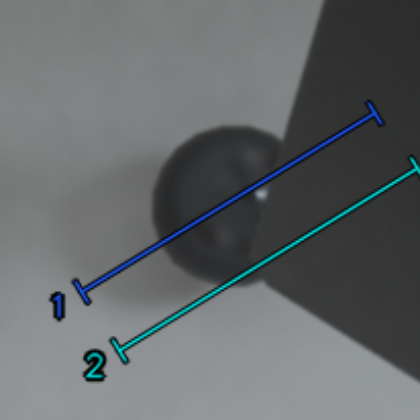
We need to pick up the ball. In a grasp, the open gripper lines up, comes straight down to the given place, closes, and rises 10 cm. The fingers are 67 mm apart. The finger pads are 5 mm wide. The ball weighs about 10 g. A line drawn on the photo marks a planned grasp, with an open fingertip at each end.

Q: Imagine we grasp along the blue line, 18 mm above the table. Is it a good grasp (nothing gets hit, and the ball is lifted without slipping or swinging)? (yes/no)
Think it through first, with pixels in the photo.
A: Open fingertips: (81, 291) and (374, 113)
Way in: clear.
The fingers overlap it by 14 mm from their tips.
Width at the pads: 30 mm
Once gripped, the pads press on it about 10° from head-on.
Weight: about 10 g
Center of mass: (232, 206), 1 mm horizontally from the middle of where it's gripped
The pads can hold that.
Answer: yes
